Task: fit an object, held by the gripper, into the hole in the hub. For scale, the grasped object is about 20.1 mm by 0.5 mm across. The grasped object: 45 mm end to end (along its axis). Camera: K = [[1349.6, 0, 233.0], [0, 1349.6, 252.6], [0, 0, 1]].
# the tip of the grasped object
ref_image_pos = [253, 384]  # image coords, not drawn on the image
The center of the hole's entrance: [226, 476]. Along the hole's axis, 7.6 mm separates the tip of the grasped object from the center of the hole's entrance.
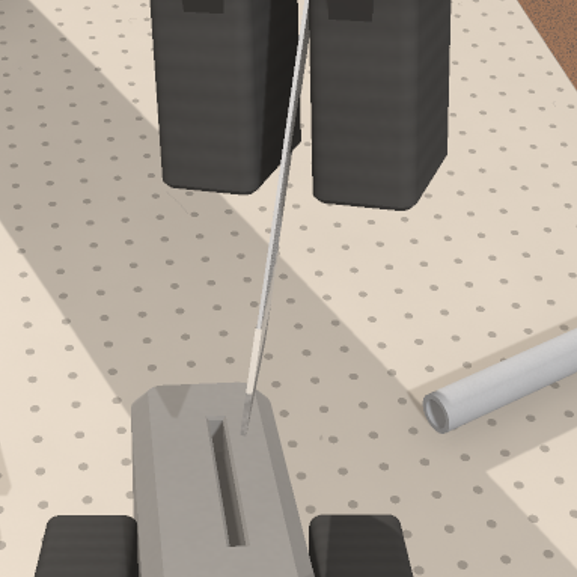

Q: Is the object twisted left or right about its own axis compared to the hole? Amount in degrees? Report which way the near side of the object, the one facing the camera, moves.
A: Left, 12 degrees
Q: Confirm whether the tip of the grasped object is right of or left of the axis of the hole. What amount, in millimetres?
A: Right, 2.4 mm
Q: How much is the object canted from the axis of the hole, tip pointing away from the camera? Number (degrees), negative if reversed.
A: -3
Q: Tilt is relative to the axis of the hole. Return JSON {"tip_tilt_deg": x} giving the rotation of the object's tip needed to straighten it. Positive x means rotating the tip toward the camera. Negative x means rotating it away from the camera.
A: {"tip_tilt_deg": -3}
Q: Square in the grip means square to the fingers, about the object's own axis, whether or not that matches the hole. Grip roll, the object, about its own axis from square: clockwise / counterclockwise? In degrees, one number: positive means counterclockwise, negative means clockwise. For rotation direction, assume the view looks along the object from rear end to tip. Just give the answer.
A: 15
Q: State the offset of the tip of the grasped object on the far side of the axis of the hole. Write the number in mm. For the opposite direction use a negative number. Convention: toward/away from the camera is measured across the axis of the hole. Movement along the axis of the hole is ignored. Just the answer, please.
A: 3.7
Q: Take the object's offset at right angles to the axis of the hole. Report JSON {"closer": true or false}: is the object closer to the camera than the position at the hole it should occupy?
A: {"closer": false}
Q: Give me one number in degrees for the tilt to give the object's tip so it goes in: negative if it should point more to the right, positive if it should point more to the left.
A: -7°
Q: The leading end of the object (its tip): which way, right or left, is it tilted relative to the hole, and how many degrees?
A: Left, 7°
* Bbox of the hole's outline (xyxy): [209, 417, 246, 544]
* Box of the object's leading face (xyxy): [240, 340, 265, 434]
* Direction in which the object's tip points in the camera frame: [-0.13, 0.93, 0.36]
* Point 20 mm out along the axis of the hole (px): [227, 277]
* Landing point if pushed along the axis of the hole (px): [252, 454]
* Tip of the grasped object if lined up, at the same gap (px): [226, 403]
